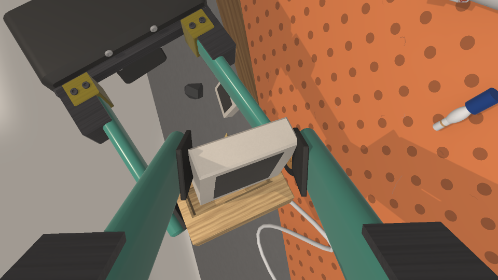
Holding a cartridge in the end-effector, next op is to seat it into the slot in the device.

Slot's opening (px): (227, 185)
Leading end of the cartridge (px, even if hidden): (235, 178)
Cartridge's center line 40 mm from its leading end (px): (243, 153)
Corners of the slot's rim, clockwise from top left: (183, 190), (259, 157), (270, 180), (193, 215)
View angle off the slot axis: 13°
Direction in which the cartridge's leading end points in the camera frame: [-0.13, 0.41, 0.90]
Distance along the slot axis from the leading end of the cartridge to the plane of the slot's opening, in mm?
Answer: Can't tell exactly from nearly end-on: probably 5 to 25 mm. A look from the side would help.
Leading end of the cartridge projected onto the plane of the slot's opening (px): (236, 181)
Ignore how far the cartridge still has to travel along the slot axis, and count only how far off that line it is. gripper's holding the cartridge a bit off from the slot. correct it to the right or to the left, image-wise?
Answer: to the left
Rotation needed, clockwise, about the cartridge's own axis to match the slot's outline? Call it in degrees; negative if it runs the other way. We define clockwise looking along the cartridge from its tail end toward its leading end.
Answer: -1
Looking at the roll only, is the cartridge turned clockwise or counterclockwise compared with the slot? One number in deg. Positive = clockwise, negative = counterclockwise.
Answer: 1
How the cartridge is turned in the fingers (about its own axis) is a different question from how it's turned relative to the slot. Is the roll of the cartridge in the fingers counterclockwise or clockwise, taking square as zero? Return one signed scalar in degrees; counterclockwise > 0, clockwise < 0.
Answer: 22
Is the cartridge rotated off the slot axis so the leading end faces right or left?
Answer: Left
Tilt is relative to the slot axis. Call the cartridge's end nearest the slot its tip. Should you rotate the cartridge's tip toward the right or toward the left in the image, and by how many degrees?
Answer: Toward the right, 7°
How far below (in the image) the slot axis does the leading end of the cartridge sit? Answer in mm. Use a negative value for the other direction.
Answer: -2.1
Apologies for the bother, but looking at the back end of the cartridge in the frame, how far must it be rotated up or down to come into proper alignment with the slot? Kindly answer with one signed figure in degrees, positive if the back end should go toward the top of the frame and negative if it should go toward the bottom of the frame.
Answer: -4°
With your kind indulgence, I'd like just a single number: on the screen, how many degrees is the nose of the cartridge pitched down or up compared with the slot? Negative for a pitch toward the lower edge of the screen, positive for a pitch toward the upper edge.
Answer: -4°
